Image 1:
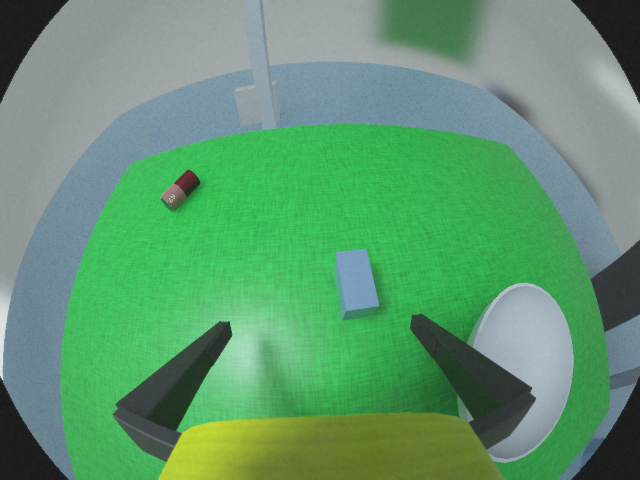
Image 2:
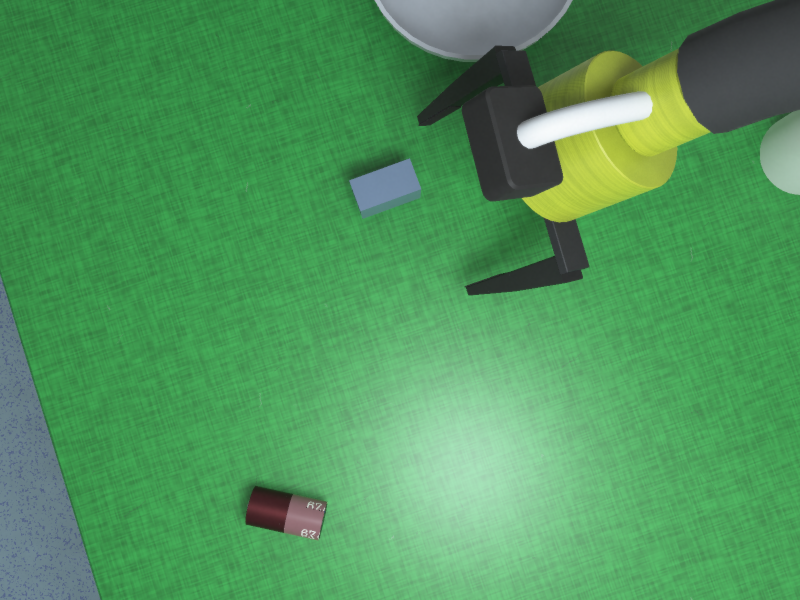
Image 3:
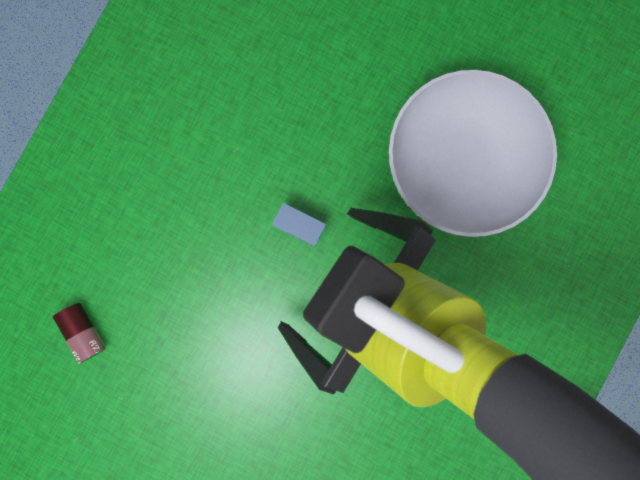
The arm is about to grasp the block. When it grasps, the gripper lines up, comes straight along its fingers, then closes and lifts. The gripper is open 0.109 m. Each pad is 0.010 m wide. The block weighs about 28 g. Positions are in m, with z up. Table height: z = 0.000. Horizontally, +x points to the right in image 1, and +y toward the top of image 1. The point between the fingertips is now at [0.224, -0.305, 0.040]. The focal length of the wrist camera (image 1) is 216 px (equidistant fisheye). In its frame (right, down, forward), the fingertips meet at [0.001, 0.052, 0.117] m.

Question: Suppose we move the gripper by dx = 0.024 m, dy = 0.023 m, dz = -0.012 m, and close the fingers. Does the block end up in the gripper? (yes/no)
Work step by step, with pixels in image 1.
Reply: Open fingertips: [275, 300] and [430, 290]
Their height above the table: 0.029 m
Way in: clear.
The fingers overlap it by 0.009 m from their tips.
Width at the pads: 0.021 m
Once gripped, the pads press on it head-on.
Weight: about 28 g
Center of mass: [353, 286]
The pads can hold that.
Answer: yes
